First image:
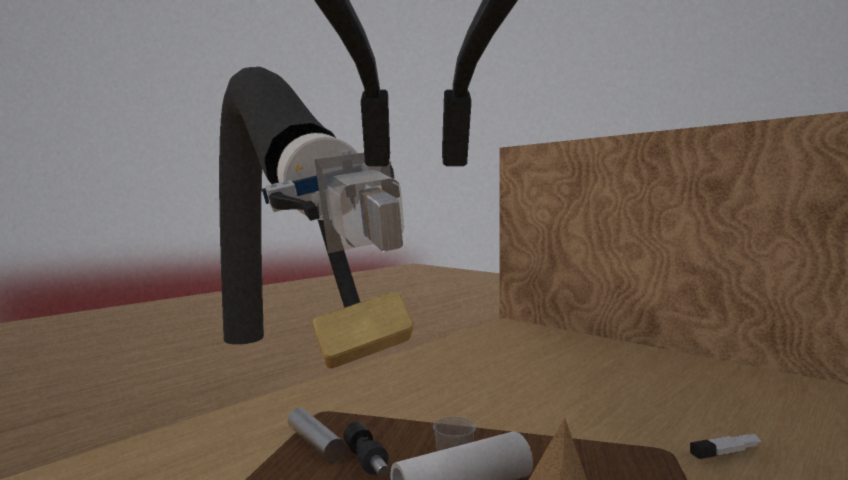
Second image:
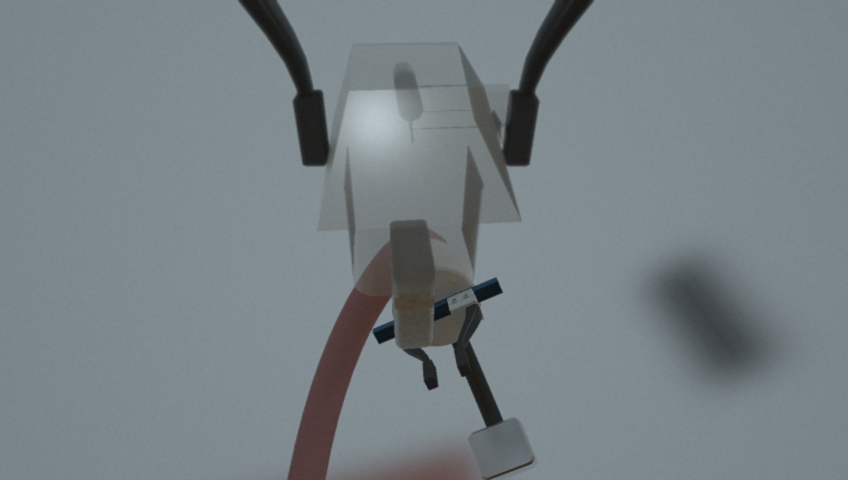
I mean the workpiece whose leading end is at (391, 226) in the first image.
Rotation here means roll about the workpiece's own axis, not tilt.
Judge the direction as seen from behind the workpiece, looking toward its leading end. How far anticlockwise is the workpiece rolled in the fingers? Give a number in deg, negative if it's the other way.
5
